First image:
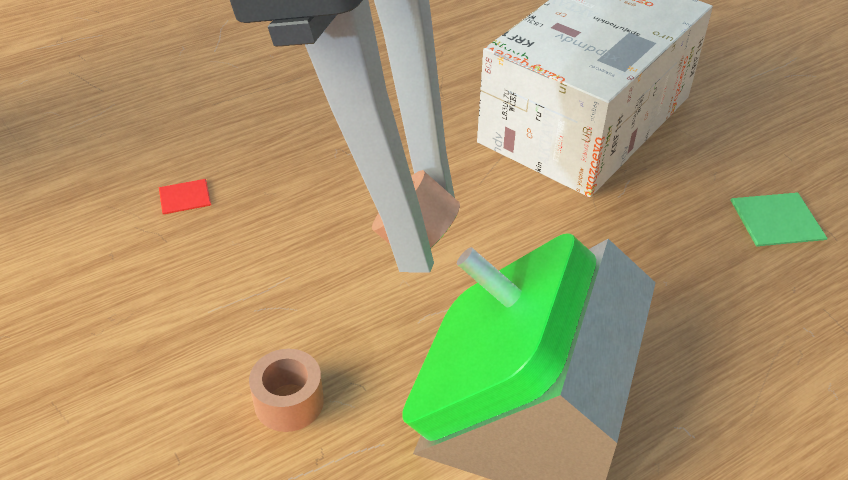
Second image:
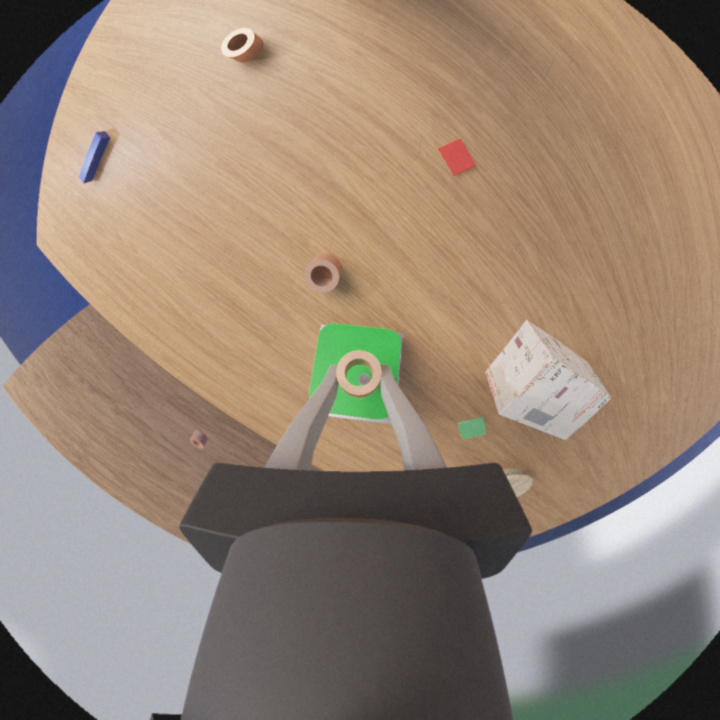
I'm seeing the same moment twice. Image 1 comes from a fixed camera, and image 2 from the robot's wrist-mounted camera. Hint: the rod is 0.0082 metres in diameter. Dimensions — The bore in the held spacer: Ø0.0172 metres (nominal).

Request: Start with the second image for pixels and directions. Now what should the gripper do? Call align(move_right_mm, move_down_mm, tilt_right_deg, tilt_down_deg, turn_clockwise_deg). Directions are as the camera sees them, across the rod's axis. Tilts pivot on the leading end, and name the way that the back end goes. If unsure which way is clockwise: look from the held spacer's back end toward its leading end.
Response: align(2.9, -1.7, 0, 0, 0)
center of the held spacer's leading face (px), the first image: (433, 231)
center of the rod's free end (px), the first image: (464, 256)
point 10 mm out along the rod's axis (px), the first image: (444, 238)
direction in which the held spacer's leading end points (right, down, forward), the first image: [0.73, 0.63, 0.25]
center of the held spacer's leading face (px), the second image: (359, 377)
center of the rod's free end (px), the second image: (364, 379)
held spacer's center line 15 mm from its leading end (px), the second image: (358, 373)
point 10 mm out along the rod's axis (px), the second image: (364, 376)
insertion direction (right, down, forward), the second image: [0.01, 0.24, 0.97]
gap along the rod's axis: 15.5 mm
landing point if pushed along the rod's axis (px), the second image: (360, 381)
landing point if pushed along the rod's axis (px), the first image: (465, 259)
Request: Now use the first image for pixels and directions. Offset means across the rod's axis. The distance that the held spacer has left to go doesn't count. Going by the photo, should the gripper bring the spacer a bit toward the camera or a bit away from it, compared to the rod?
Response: A bit away from the camera, 3.4 mm.
